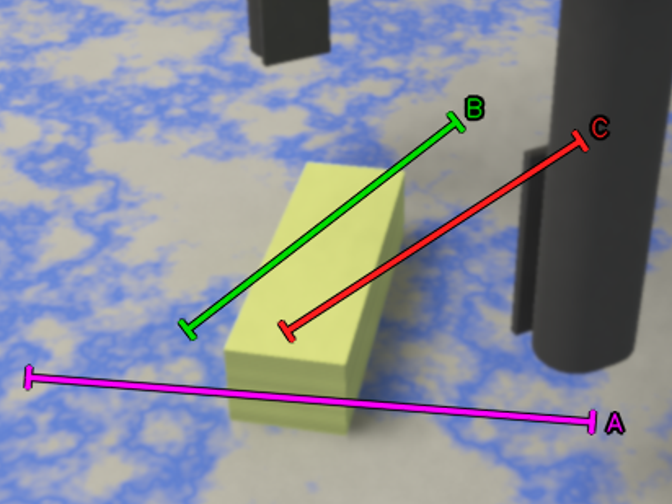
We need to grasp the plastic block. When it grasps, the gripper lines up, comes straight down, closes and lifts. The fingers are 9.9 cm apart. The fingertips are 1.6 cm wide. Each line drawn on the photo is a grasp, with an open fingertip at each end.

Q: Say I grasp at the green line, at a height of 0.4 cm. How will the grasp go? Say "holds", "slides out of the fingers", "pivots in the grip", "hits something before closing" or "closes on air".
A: slides out of the fingers
